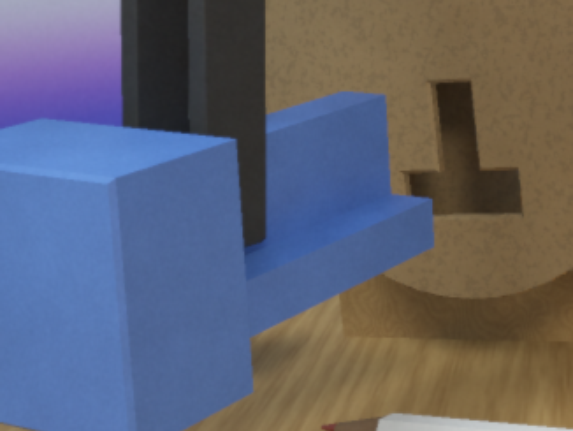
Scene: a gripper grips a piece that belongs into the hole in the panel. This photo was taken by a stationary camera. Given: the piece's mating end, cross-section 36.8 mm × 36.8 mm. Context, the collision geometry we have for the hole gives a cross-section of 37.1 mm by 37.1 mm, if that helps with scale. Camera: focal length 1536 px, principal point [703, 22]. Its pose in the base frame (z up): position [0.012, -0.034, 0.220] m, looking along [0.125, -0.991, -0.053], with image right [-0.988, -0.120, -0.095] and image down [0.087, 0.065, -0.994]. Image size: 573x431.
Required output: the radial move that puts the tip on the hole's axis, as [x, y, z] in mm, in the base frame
[4.8, -1.4, -3.4]

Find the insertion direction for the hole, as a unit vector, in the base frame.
[-0.29, -0.96, 0.00]

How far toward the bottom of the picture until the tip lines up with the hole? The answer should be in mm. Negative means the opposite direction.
2.3

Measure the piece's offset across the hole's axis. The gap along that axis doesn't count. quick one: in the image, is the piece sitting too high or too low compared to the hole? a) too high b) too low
a

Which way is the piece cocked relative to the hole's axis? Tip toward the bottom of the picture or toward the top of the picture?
up

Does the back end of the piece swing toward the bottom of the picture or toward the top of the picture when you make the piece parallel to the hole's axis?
up

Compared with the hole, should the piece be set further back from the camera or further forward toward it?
Further back

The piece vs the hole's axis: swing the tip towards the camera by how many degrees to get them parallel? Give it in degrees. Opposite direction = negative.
-2

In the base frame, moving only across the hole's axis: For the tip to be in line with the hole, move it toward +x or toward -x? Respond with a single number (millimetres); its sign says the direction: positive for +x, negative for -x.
4.8

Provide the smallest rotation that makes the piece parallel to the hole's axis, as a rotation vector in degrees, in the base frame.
[4, -1, 2]

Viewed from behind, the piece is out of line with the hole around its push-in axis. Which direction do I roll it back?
Counterclockwise

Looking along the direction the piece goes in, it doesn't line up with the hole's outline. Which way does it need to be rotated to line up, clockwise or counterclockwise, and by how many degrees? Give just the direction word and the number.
counterclockwise 7

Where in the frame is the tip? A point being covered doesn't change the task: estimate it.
[370, 165]

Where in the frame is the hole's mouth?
[455, 149]

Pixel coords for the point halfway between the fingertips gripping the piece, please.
[196, 246]

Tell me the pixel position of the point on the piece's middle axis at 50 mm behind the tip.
[229, 219]

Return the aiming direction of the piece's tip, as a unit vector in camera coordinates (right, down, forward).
[0.42, -0.15, 0.89]

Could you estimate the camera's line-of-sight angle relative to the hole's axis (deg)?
34 degrees

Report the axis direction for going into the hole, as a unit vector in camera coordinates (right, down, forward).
[0.40, -0.09, 0.91]

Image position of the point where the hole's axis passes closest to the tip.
[355, 179]

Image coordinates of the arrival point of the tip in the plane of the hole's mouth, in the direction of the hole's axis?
[469, 136]

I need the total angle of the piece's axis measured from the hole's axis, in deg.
4 degrees
